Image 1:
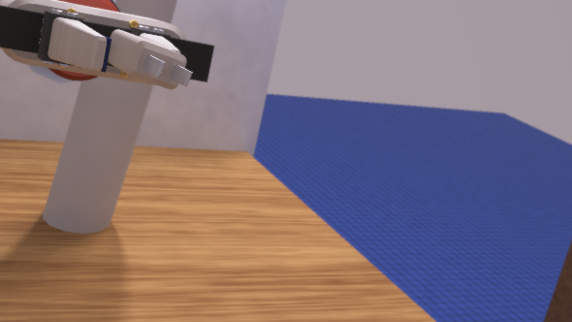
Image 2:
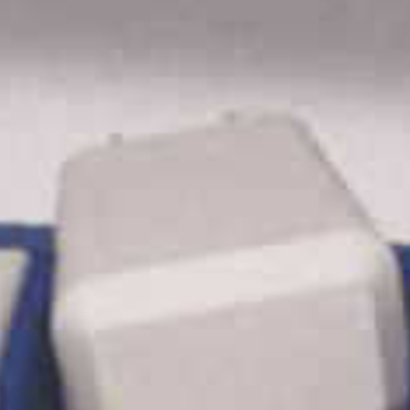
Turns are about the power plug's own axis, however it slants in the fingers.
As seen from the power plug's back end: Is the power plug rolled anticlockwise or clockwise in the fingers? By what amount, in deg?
9.6° anticlockwise
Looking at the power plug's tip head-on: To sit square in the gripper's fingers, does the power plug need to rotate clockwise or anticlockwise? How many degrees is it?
9.6° anticlockwise
